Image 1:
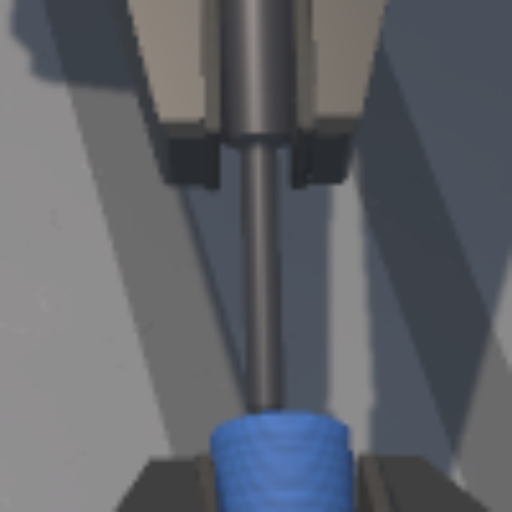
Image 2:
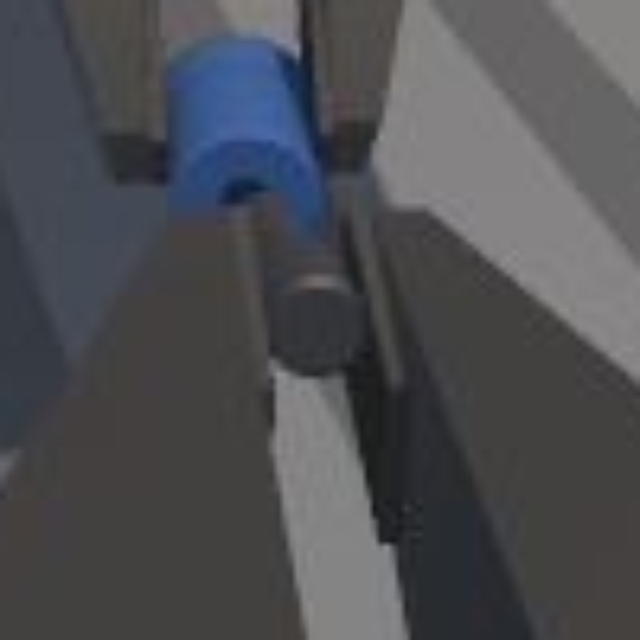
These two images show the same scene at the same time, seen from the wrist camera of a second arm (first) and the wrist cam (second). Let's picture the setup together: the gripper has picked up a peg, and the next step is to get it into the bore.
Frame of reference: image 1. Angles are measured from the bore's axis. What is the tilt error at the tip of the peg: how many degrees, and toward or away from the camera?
17° away from the camera
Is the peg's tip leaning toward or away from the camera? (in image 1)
It's leaning away from the camera.
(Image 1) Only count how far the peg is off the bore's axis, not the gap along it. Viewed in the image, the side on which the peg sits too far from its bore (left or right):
Left
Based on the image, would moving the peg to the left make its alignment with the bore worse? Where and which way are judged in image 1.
Yes
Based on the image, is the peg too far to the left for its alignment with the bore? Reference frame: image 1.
Yes
